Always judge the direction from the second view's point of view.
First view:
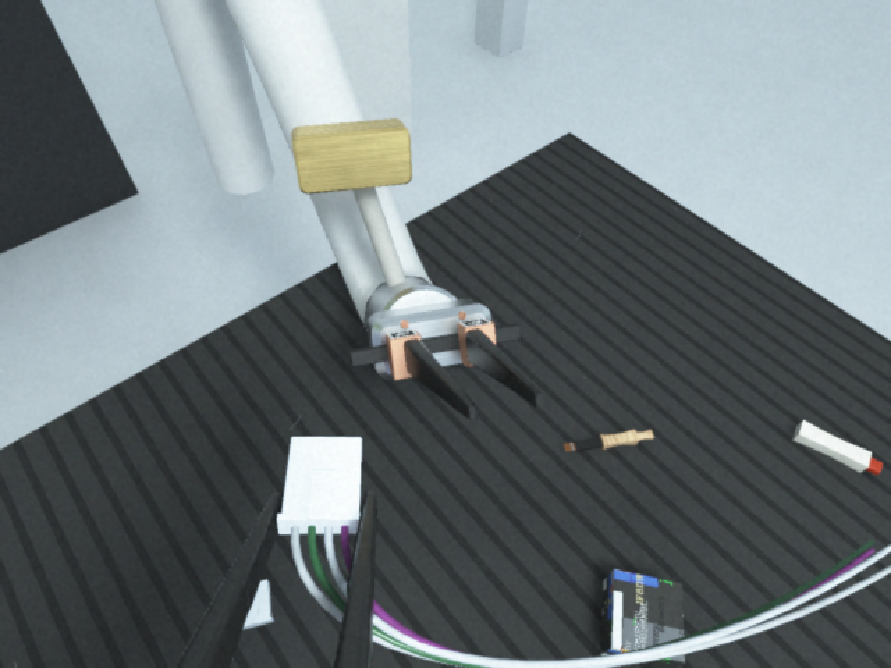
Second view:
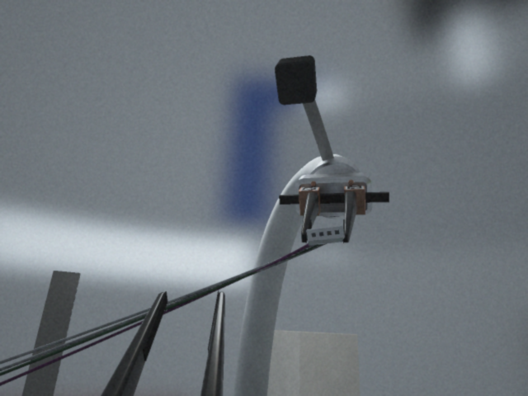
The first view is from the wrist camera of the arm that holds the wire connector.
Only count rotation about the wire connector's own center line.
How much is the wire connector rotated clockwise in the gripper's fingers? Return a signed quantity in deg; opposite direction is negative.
-7
